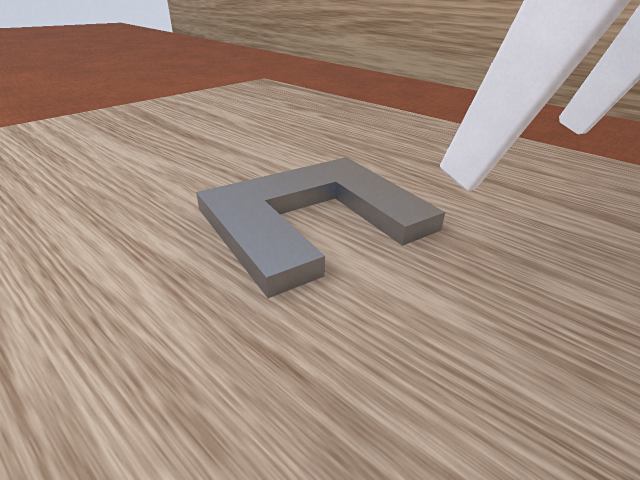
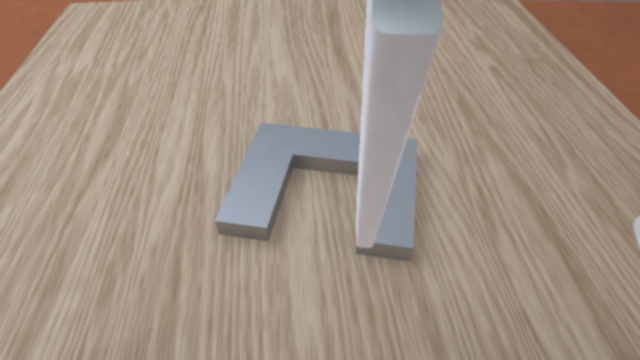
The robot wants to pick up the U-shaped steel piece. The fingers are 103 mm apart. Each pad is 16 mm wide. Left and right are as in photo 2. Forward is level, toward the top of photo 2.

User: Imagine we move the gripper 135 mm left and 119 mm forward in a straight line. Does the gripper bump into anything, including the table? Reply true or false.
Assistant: false
